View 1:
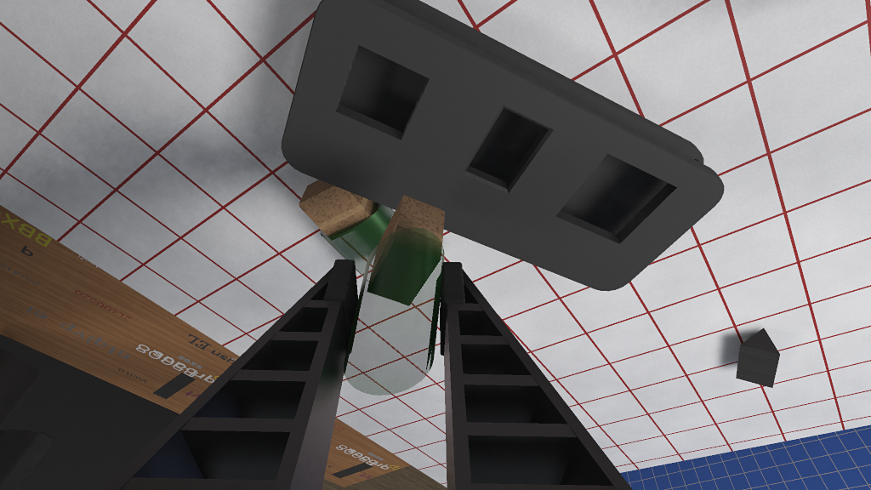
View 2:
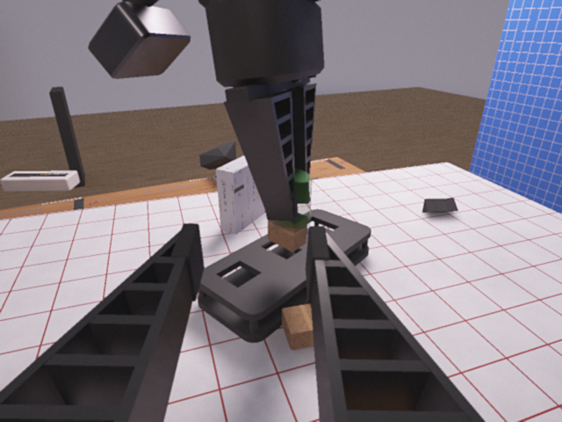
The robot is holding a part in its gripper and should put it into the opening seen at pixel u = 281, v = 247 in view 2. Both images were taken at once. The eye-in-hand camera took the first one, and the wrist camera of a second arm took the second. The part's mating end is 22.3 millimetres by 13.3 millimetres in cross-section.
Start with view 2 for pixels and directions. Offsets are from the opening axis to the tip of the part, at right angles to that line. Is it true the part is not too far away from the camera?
Yes
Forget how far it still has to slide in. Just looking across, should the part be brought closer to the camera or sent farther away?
farther away
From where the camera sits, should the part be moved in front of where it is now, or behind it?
behind
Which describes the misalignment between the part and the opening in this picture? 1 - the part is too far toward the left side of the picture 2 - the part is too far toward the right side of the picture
2
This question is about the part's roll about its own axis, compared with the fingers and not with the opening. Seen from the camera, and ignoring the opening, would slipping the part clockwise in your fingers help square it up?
No
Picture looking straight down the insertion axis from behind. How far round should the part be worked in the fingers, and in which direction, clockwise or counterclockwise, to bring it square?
23° counterclockwise
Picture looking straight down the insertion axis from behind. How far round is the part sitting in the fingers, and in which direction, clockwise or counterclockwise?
23° clockwise
